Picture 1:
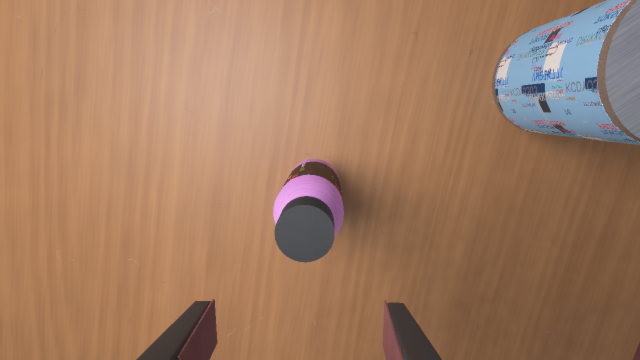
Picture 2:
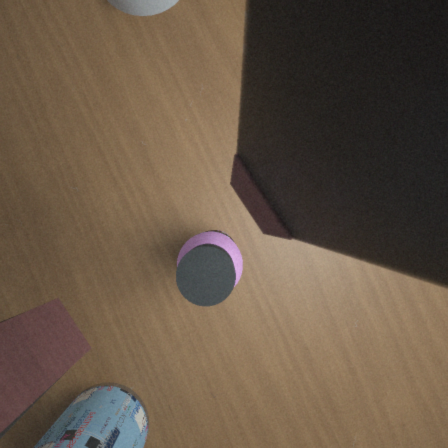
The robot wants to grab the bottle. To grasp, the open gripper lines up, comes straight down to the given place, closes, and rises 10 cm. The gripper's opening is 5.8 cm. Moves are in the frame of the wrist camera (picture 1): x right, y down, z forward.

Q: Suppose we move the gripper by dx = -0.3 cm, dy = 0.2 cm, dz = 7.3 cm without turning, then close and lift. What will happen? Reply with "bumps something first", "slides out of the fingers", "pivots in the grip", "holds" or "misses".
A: misses

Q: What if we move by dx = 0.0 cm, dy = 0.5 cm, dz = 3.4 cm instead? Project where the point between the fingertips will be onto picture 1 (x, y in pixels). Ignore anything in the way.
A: (303, 303)

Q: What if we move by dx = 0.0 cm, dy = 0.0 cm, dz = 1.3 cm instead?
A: (301, 308)
